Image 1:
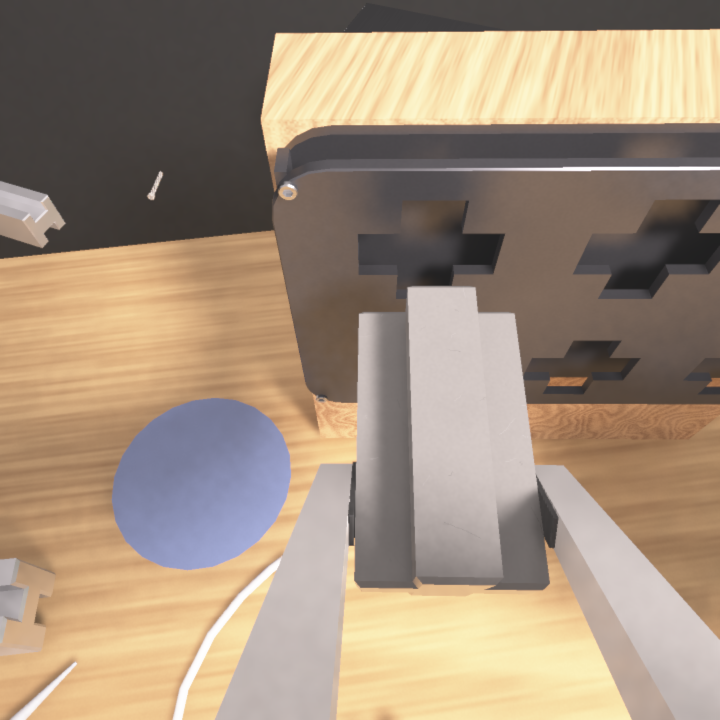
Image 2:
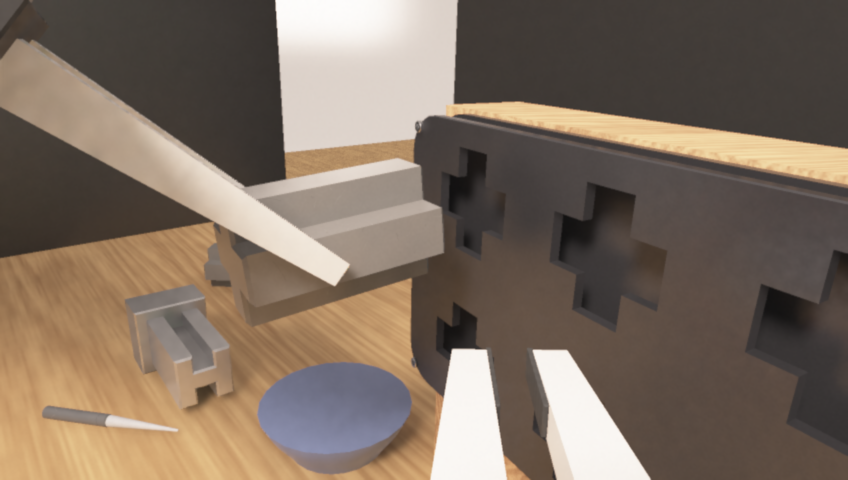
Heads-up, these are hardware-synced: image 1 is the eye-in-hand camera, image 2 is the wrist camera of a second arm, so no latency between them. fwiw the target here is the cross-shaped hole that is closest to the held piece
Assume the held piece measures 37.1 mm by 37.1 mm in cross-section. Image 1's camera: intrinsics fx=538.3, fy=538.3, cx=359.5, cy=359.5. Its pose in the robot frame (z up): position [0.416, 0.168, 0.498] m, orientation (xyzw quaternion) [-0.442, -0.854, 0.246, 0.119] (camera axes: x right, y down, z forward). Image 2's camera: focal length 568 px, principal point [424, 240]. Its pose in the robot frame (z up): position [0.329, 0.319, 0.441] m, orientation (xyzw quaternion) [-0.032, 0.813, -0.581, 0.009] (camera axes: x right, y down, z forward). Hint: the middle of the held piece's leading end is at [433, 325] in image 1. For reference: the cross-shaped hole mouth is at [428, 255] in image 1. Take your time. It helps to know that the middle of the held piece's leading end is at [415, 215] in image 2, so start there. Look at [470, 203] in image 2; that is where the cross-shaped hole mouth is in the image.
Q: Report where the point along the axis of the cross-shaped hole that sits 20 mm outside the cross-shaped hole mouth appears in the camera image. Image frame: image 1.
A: [432, 314]
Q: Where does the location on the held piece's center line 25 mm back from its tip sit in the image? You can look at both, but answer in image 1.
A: [438, 418]
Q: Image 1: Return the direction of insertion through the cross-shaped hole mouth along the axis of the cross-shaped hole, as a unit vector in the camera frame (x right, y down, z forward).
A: [0.01, -0.85, 0.53]
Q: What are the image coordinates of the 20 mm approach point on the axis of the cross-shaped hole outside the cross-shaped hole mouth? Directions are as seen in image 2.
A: [422, 210]
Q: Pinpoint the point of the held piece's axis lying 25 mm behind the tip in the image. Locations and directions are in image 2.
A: [348, 232]
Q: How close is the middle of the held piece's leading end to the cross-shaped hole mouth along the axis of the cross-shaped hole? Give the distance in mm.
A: 22.5 mm
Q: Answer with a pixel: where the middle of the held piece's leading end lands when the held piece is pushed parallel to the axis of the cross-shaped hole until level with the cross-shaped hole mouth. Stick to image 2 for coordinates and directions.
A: [470, 207]
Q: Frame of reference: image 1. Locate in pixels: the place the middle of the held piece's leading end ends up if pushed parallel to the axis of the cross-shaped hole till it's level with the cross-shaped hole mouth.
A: [428, 258]
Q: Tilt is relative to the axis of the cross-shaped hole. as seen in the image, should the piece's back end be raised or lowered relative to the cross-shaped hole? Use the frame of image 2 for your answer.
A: it should be raised.
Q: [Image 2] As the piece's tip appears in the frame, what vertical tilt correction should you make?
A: Tip tilted down
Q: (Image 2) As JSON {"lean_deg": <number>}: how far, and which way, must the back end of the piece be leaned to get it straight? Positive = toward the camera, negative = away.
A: {"lean_deg": 2}
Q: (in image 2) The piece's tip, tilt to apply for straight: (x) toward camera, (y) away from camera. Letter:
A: y
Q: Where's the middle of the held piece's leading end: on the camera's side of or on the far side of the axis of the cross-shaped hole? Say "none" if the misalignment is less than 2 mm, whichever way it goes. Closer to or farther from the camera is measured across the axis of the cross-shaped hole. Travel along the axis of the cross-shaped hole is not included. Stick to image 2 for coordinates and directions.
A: none
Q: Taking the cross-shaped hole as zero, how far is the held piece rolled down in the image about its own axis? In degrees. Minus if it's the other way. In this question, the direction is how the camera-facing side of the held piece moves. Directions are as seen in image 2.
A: -1
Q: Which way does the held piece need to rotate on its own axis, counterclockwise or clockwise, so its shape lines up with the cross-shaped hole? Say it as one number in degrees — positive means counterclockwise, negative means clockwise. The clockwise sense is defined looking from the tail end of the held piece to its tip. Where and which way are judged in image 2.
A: -1
